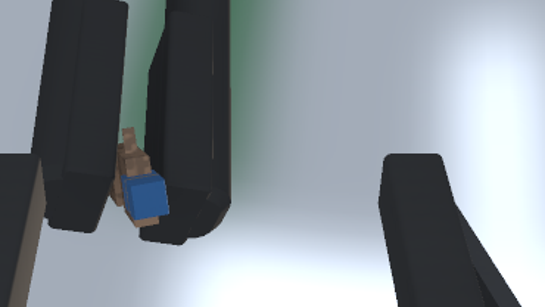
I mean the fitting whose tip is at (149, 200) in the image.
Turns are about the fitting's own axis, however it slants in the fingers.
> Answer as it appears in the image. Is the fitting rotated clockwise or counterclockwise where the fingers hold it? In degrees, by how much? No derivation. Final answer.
counterclockwise, 18°
